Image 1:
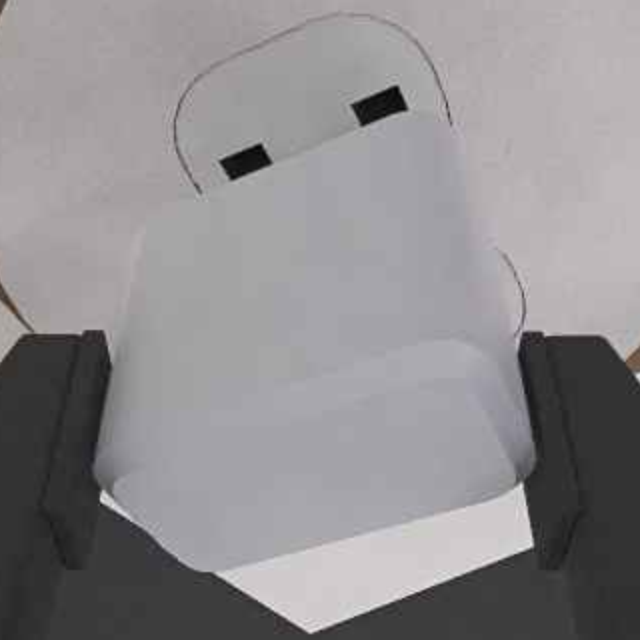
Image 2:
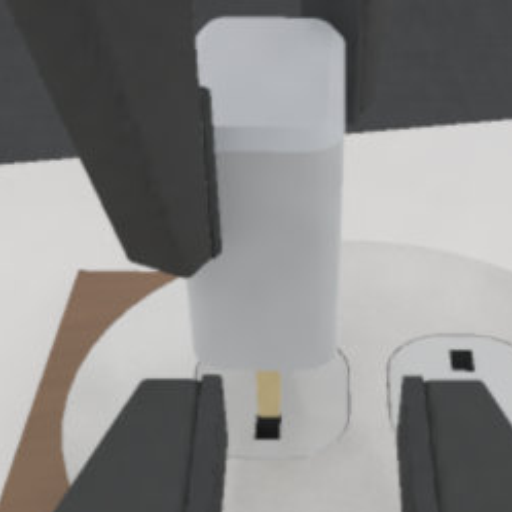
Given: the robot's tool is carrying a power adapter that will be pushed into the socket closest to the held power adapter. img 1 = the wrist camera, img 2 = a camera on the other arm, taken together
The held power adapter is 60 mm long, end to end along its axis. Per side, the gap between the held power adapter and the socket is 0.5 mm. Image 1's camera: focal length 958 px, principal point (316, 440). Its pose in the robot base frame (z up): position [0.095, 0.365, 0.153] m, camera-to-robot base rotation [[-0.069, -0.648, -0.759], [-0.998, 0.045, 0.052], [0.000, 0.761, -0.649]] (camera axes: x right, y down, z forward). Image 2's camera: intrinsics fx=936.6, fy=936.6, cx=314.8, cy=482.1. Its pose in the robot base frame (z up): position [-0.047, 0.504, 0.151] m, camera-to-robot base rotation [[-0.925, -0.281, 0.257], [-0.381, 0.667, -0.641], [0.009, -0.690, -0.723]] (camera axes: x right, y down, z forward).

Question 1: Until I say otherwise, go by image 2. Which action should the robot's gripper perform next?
It's lined up and straight, so push it straight in.
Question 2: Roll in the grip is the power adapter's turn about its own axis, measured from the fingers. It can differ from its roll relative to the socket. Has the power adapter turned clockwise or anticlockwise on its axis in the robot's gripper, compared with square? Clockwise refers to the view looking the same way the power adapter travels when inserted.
anticlockwise
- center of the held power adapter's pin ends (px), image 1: (314, 159)
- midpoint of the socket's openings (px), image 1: (312, 137)
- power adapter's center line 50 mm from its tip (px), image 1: (313, 414)
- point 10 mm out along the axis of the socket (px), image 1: (312, 176)
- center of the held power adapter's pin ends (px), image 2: (272, 370)
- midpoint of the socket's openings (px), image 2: (270, 390)
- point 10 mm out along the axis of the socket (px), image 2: (269, 352)
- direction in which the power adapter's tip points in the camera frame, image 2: [-0.01, 0.69, 0.72]
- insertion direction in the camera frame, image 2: [-0.01, 0.69, 0.72]
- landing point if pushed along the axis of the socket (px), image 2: (273, 390)
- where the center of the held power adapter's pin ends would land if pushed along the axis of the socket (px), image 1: (314, 139)
